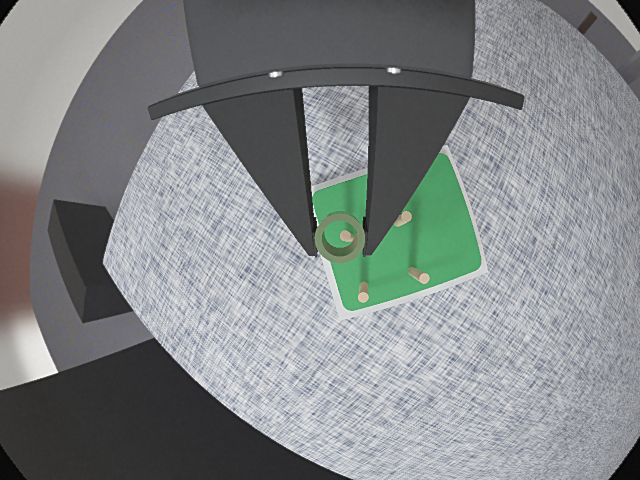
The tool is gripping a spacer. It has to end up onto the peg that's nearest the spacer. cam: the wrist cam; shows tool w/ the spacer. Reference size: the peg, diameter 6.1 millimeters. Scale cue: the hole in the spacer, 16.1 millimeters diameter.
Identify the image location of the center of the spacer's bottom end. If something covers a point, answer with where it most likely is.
[339, 232]
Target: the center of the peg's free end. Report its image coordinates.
[345, 235]
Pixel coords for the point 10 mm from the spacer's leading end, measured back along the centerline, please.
[339, 235]
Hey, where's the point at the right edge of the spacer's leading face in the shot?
[361, 232]
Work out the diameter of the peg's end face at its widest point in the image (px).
11
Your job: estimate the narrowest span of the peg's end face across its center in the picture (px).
11
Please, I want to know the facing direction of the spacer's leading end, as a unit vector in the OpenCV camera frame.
[0.09, -0.17, 0.98]
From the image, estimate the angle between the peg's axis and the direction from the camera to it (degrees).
5.3
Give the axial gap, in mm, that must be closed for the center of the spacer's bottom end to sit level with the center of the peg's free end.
Can't tell exactly when looking along the axis: about 3 to 18 mm. A side view would help.
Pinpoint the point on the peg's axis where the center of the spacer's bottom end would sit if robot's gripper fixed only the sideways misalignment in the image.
[343, 234]
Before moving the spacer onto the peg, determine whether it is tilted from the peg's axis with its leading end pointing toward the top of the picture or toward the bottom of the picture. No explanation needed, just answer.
up
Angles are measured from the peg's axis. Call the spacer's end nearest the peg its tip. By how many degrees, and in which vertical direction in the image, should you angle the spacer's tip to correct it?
11.8° down
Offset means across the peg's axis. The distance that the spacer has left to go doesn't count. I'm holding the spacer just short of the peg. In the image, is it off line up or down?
up
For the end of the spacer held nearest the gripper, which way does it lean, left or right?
right
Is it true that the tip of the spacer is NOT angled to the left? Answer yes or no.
no
